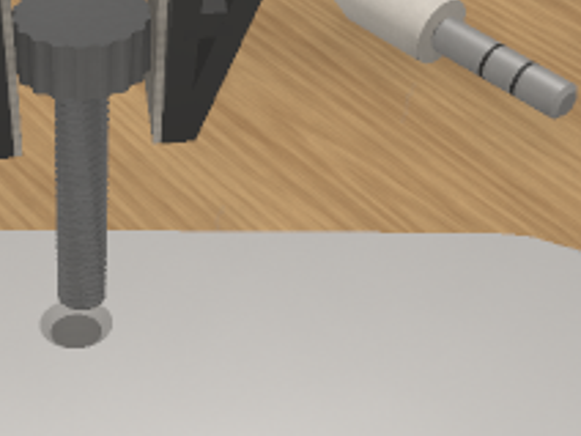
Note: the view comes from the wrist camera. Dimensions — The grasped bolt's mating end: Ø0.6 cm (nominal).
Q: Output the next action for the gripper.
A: Tilt the grasped bolt's top 3° toward the camera, pivoting on its bottom. Move the grasped bolt 0.001 m left and 0.005 m away from the camera. Then slide it straight in.
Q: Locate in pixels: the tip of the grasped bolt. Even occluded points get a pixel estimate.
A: (81, 296)
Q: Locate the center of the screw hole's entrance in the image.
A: (76, 323)
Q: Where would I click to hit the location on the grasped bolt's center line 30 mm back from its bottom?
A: (81, 63)
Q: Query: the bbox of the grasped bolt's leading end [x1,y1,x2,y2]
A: [57, 281, 105, 311]
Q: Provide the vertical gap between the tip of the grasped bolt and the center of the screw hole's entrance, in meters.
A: 0.008 m
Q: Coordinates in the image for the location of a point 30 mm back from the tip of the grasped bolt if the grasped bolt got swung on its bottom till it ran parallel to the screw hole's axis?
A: (77, 71)
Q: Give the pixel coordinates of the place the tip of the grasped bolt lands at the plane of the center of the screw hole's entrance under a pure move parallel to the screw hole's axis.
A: (82, 348)
